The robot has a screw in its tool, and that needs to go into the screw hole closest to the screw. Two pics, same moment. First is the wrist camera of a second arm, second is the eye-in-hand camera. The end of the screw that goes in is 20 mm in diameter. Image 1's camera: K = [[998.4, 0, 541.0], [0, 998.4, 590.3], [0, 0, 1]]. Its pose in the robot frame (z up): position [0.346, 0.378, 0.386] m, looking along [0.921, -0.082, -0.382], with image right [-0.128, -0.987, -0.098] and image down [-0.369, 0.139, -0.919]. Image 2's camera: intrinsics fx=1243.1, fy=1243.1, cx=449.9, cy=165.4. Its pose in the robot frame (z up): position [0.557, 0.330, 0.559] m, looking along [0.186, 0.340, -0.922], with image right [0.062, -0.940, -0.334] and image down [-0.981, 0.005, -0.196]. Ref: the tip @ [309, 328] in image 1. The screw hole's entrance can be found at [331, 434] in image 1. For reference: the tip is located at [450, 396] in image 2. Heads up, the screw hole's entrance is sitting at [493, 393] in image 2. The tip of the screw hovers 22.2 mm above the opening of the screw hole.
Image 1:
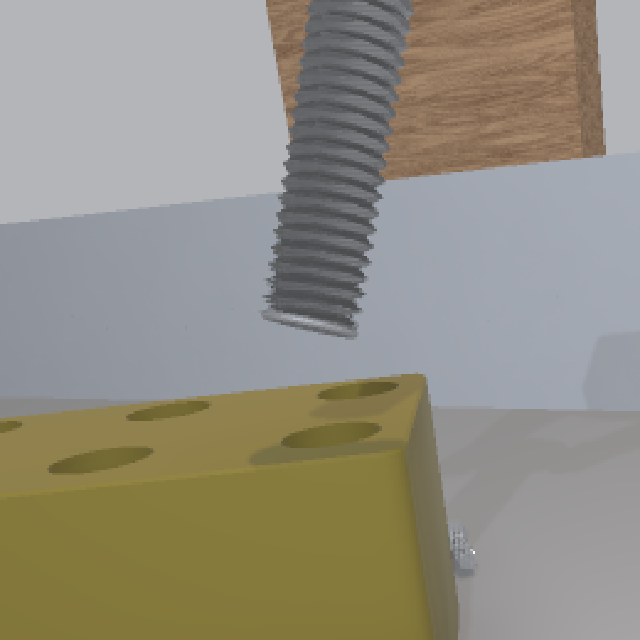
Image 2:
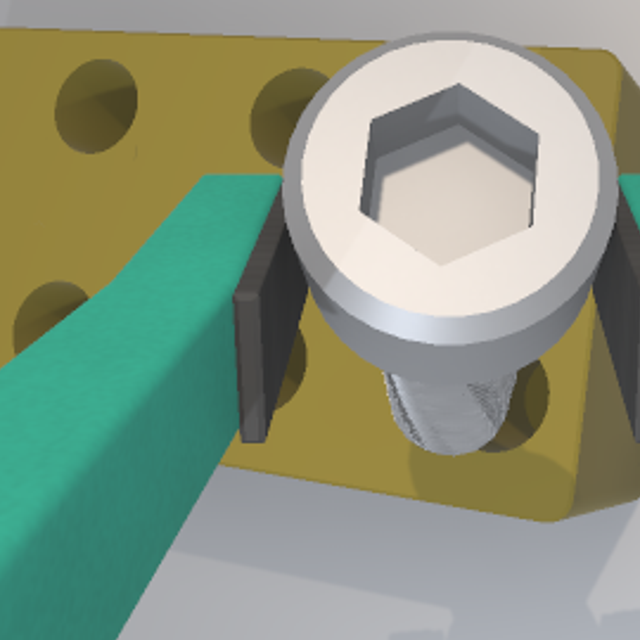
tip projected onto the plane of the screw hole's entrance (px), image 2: [491, 400]
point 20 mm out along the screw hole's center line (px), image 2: [457, 389]
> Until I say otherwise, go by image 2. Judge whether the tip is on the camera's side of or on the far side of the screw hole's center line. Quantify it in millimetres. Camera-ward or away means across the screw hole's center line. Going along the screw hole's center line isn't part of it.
0 mm
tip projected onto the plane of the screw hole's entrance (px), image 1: [329, 436]
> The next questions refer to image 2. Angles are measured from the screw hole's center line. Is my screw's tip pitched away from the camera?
Yes.
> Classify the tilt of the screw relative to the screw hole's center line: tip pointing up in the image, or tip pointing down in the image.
down
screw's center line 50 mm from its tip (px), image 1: [351, 69]
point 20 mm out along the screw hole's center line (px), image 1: [313, 338]
